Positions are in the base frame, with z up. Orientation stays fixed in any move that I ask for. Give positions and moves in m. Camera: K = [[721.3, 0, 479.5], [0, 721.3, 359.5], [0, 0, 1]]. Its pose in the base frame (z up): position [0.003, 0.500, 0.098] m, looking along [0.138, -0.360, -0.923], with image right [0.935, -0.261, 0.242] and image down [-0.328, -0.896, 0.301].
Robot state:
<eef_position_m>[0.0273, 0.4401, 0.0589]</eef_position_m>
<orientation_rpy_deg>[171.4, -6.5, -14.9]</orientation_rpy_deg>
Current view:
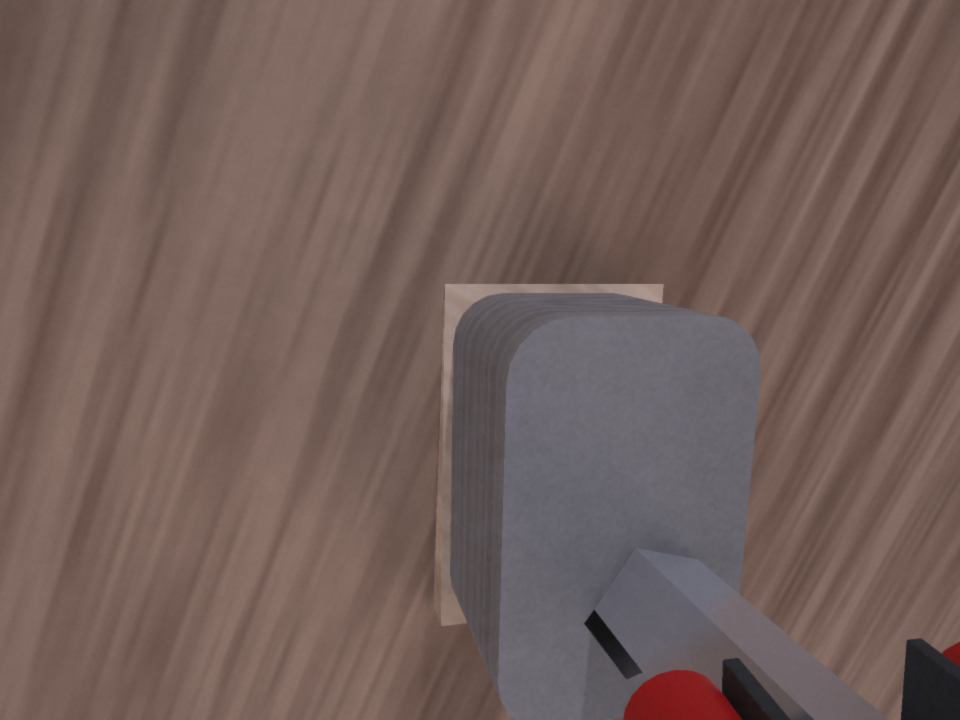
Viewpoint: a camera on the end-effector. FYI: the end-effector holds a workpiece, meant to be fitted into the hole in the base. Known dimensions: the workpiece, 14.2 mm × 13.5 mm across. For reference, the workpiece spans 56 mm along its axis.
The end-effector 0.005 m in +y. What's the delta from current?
[0.0000, 0.0050, 0.0000]
